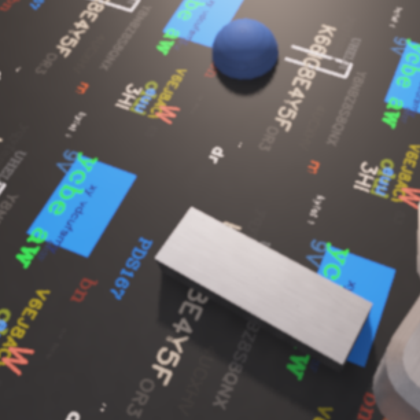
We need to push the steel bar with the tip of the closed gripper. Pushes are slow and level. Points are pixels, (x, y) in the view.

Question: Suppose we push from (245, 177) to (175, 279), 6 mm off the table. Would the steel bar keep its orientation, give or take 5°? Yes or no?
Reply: No
